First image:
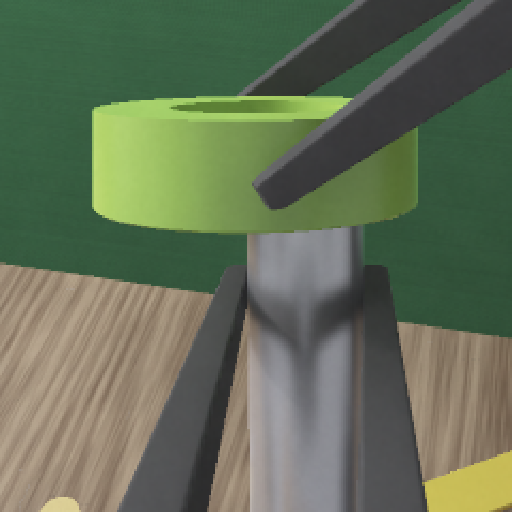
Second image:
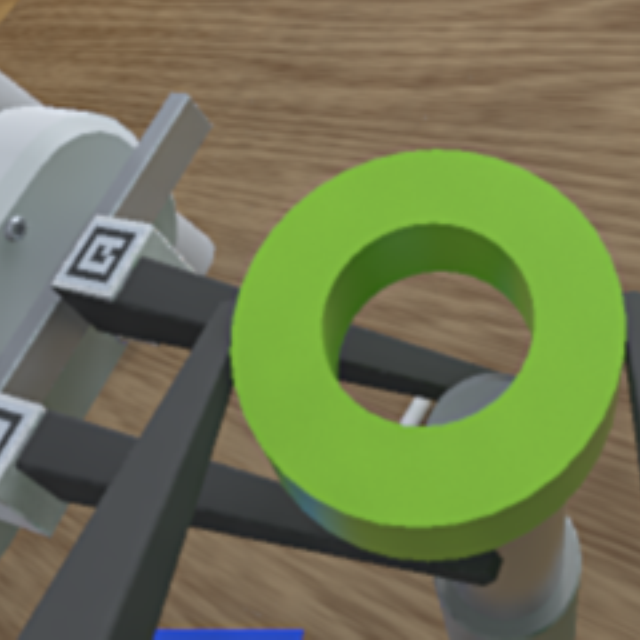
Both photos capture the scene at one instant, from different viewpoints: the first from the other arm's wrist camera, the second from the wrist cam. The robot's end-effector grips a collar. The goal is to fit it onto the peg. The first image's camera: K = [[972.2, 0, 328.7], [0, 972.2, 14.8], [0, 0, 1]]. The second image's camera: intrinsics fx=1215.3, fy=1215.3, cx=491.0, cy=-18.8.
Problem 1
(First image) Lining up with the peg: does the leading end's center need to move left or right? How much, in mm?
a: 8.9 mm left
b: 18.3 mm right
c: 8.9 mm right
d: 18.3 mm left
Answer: c
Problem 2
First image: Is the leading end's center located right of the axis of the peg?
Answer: No
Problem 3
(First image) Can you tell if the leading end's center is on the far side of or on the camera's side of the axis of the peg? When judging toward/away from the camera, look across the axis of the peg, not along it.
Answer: Camera's side
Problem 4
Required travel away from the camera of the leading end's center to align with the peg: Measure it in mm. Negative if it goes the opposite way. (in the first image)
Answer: 11.9
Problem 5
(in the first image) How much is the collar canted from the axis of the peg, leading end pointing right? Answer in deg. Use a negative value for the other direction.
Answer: -1
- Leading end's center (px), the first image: (257, 201)
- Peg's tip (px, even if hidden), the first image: (304, 193)
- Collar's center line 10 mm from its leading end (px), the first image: (257, 145)
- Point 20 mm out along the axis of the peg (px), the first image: (303, 90)
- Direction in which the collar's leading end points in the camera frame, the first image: [0.00, 1.00, -0.02]
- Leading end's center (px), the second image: (436, 364)
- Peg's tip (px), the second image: (495, 439)
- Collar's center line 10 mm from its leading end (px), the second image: (431, 338)
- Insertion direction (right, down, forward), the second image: [0.03, 0.64, 0.77]
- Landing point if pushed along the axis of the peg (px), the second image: (436, 366)
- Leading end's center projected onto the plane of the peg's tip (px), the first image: (257, 205)
